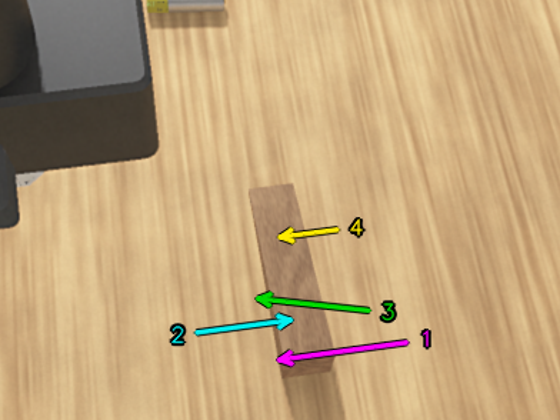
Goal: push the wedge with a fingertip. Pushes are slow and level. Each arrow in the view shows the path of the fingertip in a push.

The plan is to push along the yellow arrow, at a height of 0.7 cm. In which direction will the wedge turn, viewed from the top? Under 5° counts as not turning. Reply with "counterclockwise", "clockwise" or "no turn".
counterclockwise

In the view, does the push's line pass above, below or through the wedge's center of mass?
Above it

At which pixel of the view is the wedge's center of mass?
[293, 296]

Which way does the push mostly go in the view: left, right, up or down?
left

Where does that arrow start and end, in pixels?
From [337, 229] to [280, 237]
